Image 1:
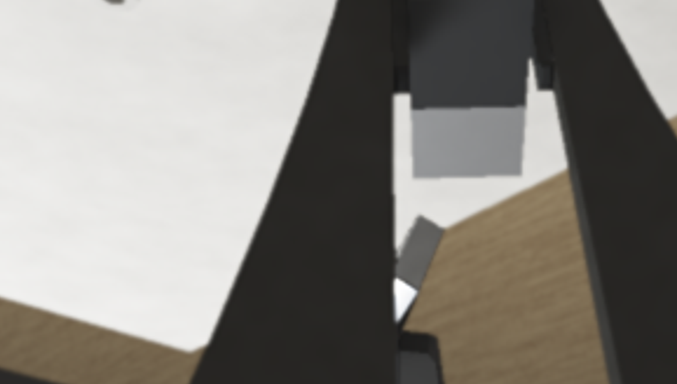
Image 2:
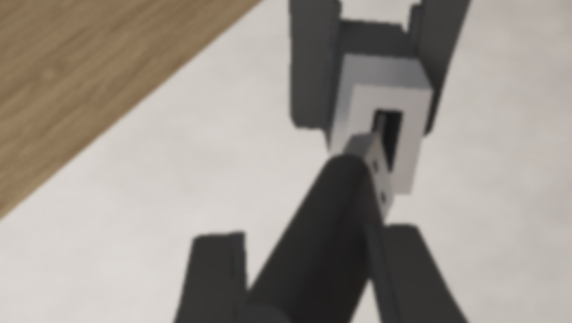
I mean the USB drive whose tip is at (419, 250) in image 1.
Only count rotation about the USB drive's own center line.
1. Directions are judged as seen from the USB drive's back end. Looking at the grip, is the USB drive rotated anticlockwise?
Yes

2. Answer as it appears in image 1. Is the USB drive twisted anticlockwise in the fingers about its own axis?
No

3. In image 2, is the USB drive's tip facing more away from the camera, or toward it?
Away
